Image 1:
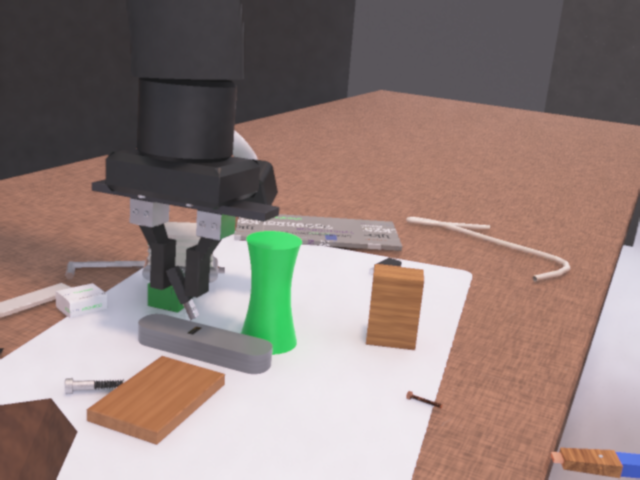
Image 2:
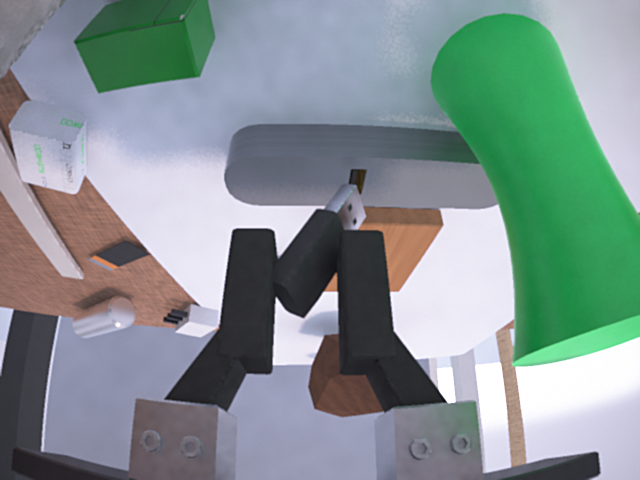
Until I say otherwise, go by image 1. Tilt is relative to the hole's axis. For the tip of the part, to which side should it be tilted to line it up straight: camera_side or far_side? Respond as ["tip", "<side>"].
["tip", "far_side"]
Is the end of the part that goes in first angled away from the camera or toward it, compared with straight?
toward
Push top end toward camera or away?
toward
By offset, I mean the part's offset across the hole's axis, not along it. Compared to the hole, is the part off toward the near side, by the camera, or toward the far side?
Toward the far side, 2.4 mm.
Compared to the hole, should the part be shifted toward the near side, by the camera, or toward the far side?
Toward the near side, 2.4 mm.
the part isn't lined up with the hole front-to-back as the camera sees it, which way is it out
back, away from the camera
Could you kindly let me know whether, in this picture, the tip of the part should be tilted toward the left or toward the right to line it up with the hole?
The tip should be tilted toward the left.
